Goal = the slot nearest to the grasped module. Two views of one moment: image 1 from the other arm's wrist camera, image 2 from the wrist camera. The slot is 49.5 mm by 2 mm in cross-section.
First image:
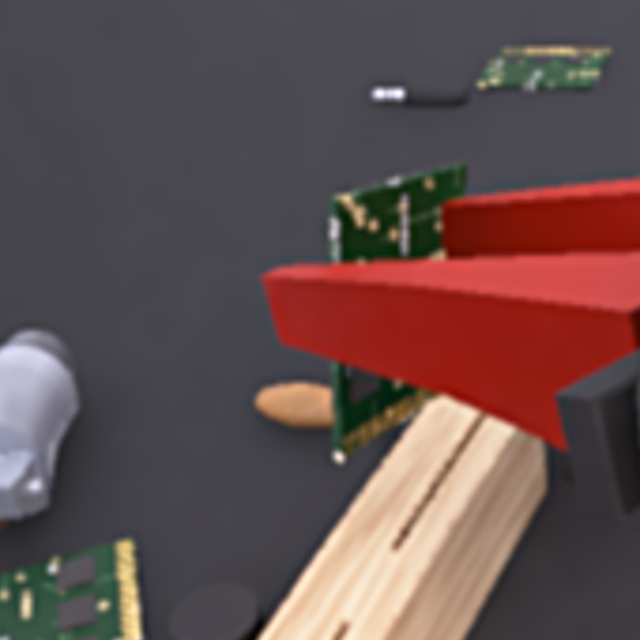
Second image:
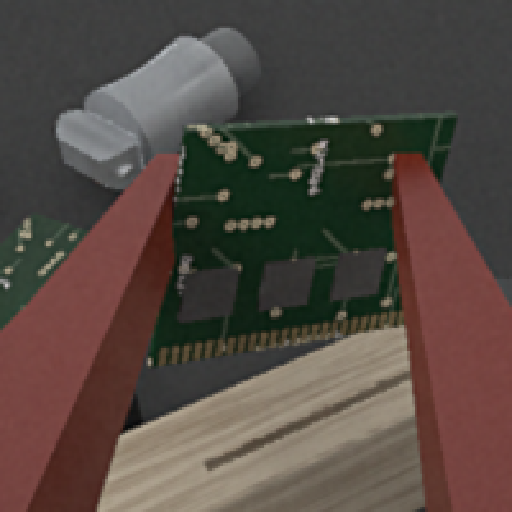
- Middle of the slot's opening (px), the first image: x=445, y=471
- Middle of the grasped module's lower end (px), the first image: x=403, y=418
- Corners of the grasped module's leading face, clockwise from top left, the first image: x=335, y=459, x=454, y=382, x=460, y=383, x=343, y=460
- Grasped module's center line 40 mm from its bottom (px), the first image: x=403, y=212
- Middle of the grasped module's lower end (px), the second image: x=283, y=343
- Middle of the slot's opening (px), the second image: x=332, y=409
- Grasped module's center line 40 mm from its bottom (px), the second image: x=323, y=153
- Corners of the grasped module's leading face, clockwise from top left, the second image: x=150, y=361, x=397, y=321, x=401, y=327, x=153, y=368
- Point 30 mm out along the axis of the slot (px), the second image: x=317, y=293
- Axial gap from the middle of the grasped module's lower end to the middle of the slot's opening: 17.2 mm
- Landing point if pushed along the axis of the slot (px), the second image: x=292, y=407
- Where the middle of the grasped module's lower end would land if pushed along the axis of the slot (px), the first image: x=415, y=487
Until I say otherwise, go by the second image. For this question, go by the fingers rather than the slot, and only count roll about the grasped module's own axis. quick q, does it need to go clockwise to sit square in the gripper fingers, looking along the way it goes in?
yes
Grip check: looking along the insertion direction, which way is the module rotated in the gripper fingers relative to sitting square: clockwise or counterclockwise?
Counterclockwise
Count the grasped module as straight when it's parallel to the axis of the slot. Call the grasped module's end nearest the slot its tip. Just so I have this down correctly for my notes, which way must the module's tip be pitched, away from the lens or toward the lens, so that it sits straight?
Away
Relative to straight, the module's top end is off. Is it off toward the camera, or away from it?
away
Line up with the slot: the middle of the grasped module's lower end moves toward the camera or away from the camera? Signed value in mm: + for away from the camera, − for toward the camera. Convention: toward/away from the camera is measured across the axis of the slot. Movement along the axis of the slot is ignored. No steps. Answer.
-2.0
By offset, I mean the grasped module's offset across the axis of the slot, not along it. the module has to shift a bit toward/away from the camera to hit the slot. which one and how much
toward, 2.0 mm
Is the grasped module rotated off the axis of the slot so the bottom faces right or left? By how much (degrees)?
Left, 16 deg
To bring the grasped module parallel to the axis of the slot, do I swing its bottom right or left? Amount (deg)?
Right, 16 deg
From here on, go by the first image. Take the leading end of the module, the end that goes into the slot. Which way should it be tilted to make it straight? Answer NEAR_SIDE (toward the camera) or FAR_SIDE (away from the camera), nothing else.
FAR_SIDE
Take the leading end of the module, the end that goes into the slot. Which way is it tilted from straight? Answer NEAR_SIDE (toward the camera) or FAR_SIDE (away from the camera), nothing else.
NEAR_SIDE
